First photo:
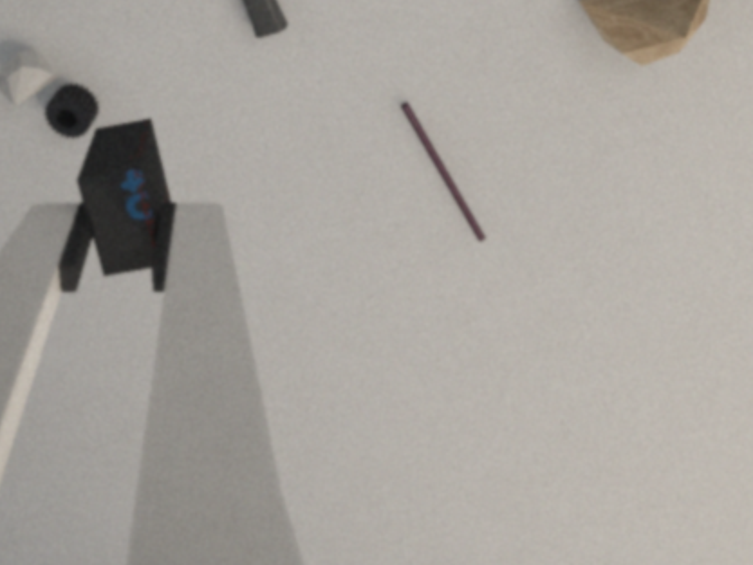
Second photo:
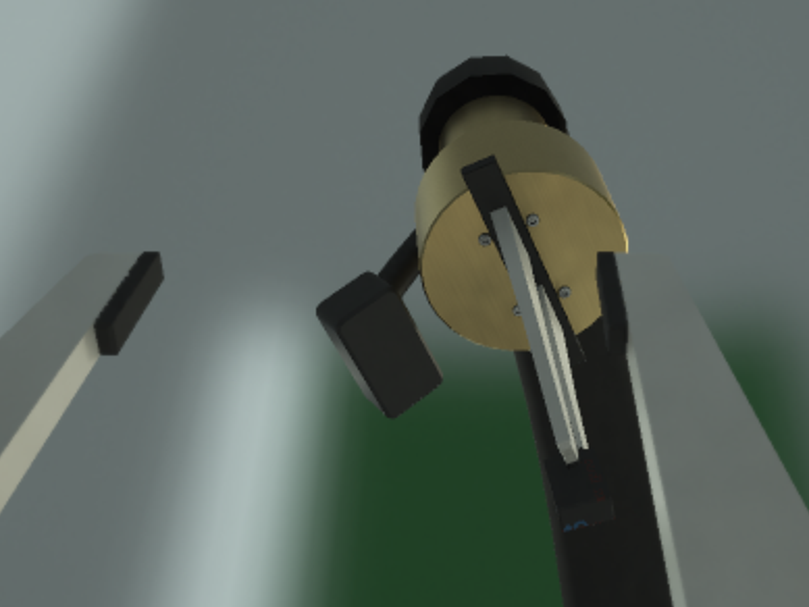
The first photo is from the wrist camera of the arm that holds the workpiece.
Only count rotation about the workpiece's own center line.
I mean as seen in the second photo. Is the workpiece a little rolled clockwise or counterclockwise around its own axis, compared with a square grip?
Clockwise
